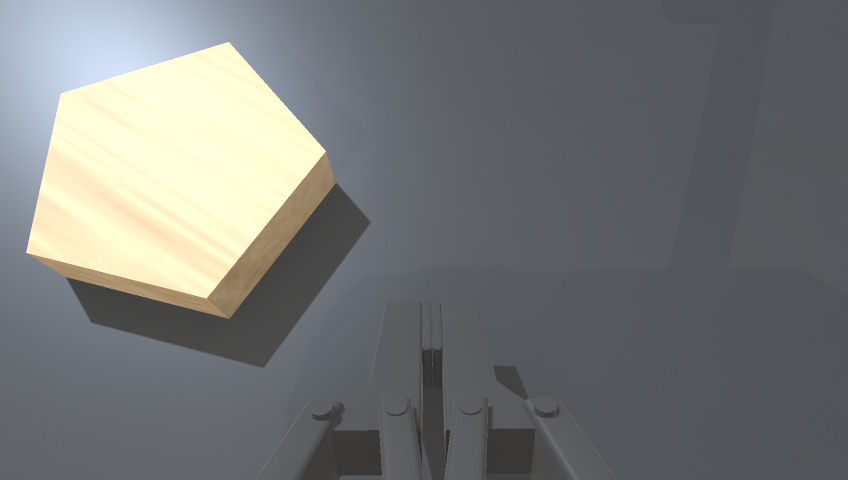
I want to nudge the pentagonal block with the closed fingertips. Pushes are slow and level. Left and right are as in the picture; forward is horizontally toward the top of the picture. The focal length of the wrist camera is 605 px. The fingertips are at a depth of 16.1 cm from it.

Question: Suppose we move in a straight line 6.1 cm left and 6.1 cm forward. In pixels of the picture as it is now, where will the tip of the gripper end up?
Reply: (231, 129)

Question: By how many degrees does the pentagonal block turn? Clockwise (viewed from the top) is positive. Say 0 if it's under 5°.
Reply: -29
